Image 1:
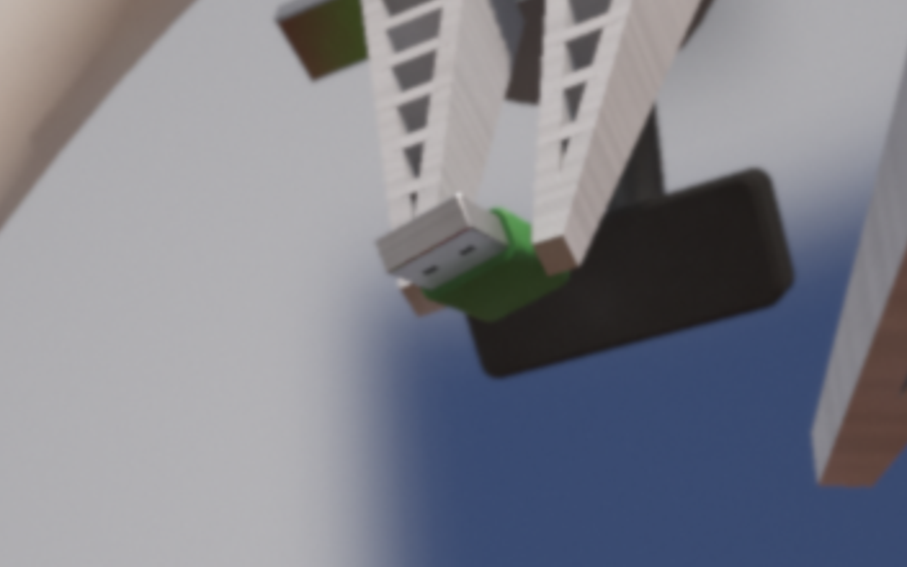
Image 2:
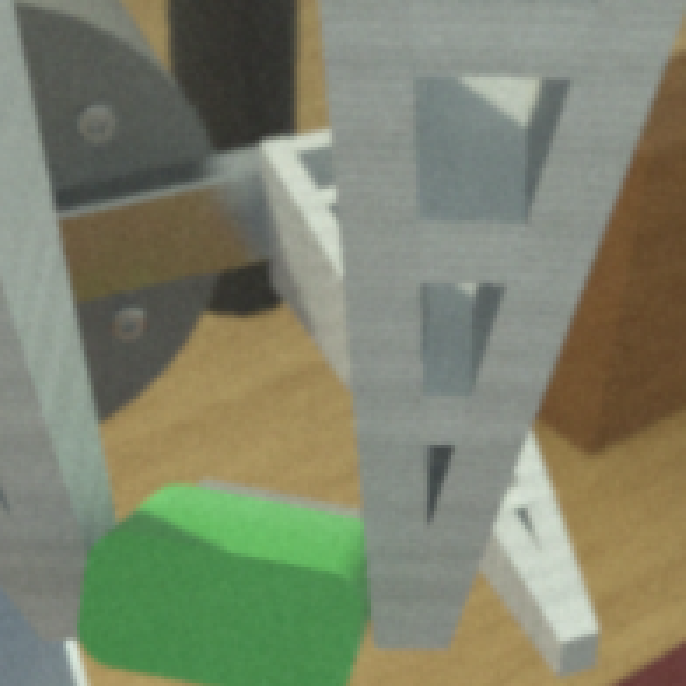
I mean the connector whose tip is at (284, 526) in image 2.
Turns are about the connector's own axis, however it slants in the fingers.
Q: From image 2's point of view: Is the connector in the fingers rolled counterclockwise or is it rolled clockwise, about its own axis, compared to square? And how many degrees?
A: 10° clockwise

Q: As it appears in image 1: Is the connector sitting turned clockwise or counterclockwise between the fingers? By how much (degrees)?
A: 10° counterclockwise

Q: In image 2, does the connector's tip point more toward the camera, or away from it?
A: Away
